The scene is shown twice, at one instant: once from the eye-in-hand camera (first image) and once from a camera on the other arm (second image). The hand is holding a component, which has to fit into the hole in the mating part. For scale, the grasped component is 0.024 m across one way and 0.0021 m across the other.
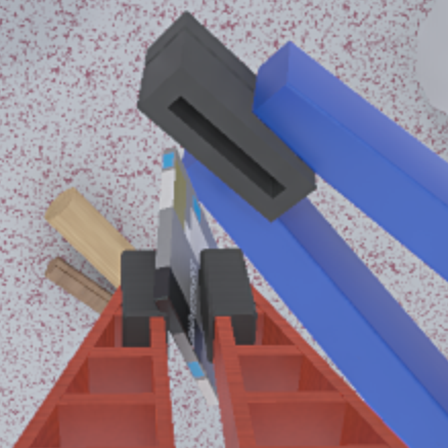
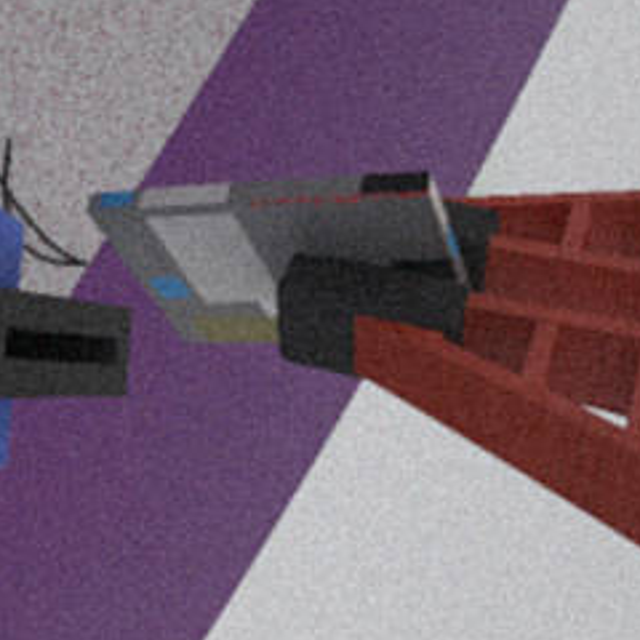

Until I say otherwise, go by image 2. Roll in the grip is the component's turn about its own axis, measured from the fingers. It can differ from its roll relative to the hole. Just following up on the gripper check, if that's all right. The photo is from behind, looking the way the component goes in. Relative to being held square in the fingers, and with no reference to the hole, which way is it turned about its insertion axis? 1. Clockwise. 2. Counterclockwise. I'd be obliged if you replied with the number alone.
2
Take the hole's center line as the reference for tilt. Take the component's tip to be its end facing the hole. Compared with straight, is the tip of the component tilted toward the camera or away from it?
The tip is tilted 5° away from the camera.
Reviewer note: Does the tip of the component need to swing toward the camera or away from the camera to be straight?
The tip needs to swing 5° toward the camera.
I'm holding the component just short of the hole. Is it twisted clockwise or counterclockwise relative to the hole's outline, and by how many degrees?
Clockwise, 28 degrees.
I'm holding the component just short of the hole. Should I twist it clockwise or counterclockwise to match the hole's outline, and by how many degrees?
Counterclockwise, 28 degrees.
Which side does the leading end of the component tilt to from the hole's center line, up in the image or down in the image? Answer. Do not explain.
down
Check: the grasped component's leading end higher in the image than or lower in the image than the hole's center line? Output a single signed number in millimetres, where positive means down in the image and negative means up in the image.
-7.9
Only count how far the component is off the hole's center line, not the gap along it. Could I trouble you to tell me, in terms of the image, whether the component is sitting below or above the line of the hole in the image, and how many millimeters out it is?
Above, 7.9 mm
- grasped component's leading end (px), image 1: x=193, y=203
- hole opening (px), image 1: x=228, y=149
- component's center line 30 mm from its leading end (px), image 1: x=189, y=344
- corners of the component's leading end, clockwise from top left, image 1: x=163, y=149, x=176, y=146, x=220, y=252, x=209, y=255
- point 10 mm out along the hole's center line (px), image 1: x=227, y=182
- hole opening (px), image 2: x=66, y=347
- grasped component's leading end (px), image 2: x=140, y=273
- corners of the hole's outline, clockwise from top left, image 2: x=6, y=326, x=117, y=337, x=115, y=365, x=4, y=359
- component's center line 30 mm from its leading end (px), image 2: x=437, y=264
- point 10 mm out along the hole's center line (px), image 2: x=156, y=354
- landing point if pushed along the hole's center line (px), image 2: x=71, y=270
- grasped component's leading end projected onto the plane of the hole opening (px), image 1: x=195, y=178
